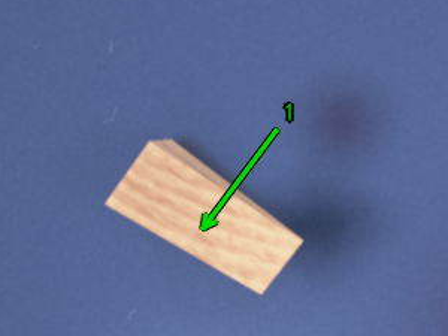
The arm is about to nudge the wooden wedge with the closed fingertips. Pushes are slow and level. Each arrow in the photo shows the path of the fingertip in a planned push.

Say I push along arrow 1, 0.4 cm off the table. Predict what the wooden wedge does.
It slides, and turns clockwise by about 50° (seen from above).
